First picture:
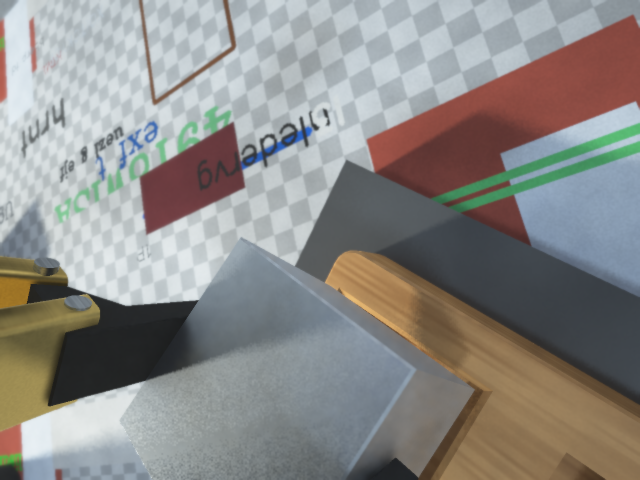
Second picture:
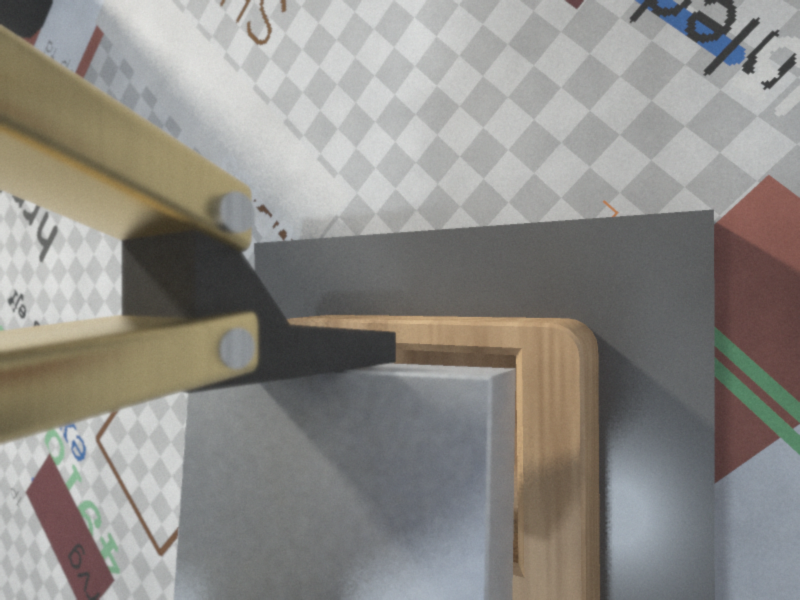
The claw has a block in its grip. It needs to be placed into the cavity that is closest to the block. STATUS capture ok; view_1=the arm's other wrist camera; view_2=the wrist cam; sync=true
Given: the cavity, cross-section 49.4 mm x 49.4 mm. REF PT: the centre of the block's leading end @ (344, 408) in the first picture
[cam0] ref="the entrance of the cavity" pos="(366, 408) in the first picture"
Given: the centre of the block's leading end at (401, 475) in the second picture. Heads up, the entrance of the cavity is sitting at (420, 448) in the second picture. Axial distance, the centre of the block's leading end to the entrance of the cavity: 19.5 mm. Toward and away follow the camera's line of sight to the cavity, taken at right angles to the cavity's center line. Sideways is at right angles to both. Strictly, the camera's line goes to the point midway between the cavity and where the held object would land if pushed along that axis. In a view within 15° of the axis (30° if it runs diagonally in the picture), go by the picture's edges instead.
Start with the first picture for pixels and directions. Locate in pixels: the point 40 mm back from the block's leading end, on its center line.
(248, 400)
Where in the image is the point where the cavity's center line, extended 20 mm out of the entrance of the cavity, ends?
(334, 425)
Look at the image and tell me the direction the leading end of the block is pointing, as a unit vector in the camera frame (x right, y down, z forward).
[0.50, 0.35, 0.79]
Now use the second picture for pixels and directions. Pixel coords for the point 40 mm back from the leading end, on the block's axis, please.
(325, 533)
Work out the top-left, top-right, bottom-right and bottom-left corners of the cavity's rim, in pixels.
(339, 347), (513, 356), (515, 567), (342, 524)
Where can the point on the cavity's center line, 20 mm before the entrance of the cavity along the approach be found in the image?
(378, 472)
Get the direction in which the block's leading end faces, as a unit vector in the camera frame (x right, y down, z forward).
[0.28, 0.10, 0.95]
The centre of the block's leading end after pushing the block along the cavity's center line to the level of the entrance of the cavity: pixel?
(439, 451)
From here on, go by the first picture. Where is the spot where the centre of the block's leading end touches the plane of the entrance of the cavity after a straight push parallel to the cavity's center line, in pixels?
(375, 393)
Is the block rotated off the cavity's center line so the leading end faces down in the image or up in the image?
down
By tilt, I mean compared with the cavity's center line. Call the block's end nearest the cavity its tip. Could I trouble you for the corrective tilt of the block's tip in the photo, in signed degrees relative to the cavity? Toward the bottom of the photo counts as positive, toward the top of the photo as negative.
-13°
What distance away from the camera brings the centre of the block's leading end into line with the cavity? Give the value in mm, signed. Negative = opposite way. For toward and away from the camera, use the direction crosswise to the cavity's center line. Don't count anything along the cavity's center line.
5
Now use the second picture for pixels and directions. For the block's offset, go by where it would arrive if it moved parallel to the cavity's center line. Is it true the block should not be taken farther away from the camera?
No
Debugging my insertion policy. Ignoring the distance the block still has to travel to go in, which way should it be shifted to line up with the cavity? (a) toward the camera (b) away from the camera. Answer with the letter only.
b
